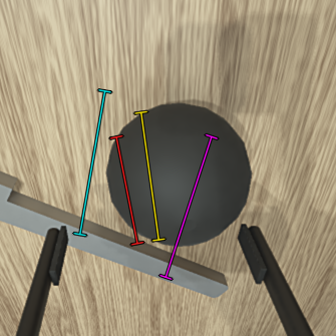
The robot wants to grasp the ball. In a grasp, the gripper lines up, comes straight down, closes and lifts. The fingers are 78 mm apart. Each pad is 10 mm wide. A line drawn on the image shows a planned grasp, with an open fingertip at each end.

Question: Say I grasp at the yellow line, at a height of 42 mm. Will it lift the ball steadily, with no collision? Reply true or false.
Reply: true
